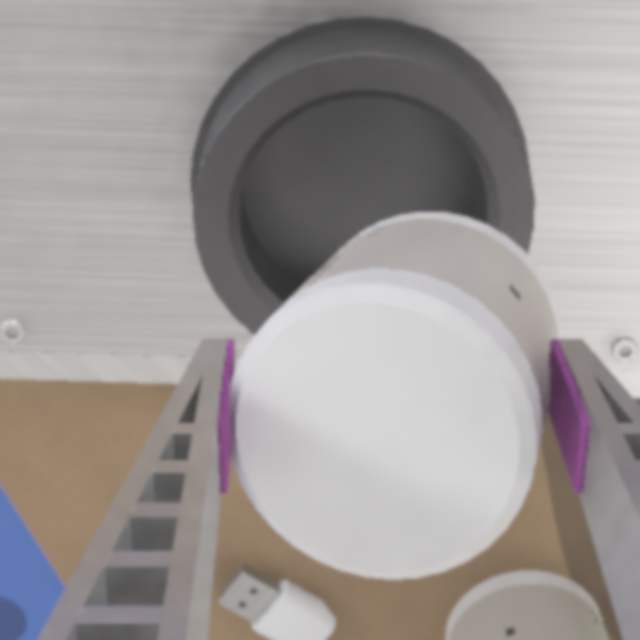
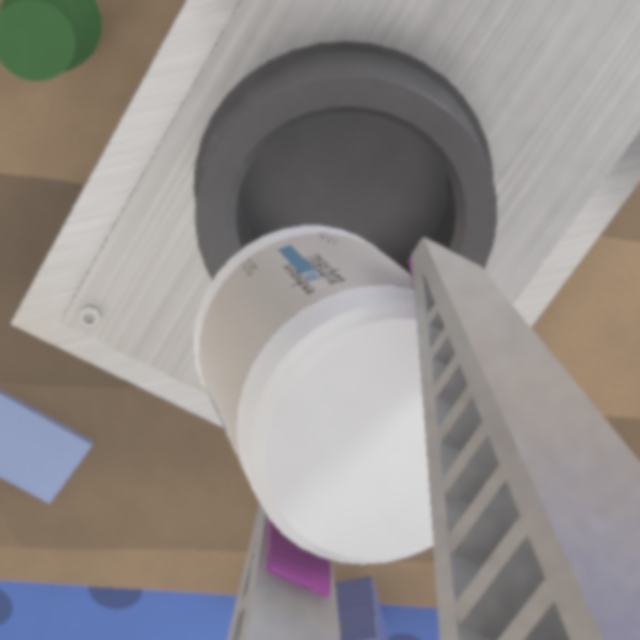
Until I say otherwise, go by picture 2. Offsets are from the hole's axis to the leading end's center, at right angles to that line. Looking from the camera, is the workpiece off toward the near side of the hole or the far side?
Far side

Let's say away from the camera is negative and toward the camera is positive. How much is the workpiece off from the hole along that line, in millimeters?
-6 mm

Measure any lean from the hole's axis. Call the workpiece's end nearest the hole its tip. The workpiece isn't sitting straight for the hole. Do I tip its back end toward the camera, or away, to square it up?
Away

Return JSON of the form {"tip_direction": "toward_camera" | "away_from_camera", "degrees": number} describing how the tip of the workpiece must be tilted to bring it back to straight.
{"tip_direction": "toward_camera", "degrees": 8}

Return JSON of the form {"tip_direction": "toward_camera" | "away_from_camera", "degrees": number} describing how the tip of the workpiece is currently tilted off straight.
{"tip_direction": "away_from_camera", "degrees": 8}

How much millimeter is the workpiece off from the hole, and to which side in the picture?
10 mm to the left

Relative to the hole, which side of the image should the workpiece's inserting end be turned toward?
Right

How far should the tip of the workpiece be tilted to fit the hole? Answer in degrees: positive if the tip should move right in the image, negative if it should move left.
+16°

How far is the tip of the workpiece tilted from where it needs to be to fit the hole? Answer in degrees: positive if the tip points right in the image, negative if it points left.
-16°
